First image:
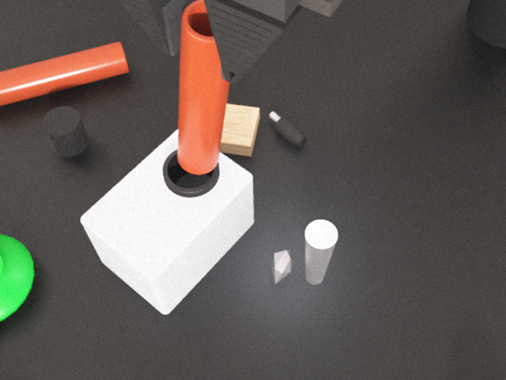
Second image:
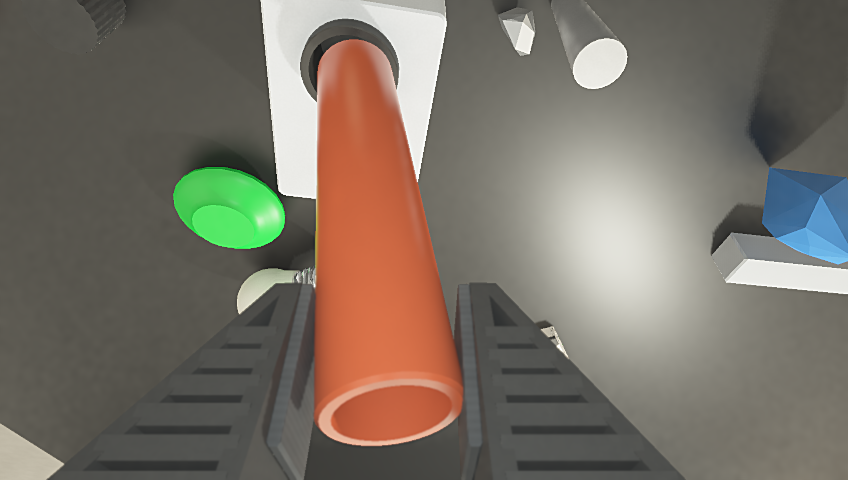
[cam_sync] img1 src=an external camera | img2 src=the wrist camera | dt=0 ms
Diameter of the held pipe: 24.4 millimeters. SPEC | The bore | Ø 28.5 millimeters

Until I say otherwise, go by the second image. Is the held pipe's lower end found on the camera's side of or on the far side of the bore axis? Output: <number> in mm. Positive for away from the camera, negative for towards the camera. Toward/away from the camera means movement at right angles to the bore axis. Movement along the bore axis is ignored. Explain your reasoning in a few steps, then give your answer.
The second image: tip at [355, 76], bore at [349, 75]
The first image: tip at [198, 156], bore at [190, 168]
Let g be the gap along the axis, d the offset away from the second image's camera, and s the offset to the right in the second image
s ≈ 1.9 mm
In the second image it looks -0.2 mm out along the axis: 0.47 g + 0.88 d - 0.01 s = -0.2
In the first image it looks 6.2 mm out along the axis: 0.56 g - 0.41 d - 0.72 s = 6.2
Solving: g = 9.6 mm, d = -5.3 mm
=> -5.3
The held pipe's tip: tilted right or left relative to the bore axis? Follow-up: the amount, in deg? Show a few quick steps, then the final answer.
Tip at [355, 76]
50 mm back along its center line: [365, 166]
If it were straight, that would be at [335, 170]
The difference has a component of 27.9 px right
At about 3.96 px/mm, that's 27.9 / 3.96 = 7.0 mm
Its tail end leans asin(7.0 / 50) = 8° that way, so its tip points left
=> Left, 8 degrees
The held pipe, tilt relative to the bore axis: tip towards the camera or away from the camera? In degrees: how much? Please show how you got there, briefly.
Tip at [355, 76]
50 mm back along its center line: [365, 166]
If it were straight, that would be at [335, 170]
The difference has a component of 9.0 px towards the camera
At about 3.07 px/mm, that's 9.0 / 3.07 = 2.9 mm
Its tail end leans asin(2.9 / 50) = 3° that way, so its tip points away from the camera
=> Away, 3 degrees
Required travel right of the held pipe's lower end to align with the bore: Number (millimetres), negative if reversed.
-1.9
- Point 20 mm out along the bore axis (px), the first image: [187, 149]
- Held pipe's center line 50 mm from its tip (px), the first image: [202, 108]
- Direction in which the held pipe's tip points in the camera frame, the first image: [-0.12, 0.46, 0.88]
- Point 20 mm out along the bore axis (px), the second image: [342, 105]
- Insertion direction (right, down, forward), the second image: [0.00, -0.72, 0.69]
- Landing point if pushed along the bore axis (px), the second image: [358, 63]
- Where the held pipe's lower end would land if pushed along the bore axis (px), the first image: [199, 165]
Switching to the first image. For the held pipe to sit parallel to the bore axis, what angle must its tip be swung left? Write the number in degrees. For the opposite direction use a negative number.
-7
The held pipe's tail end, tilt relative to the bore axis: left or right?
Right
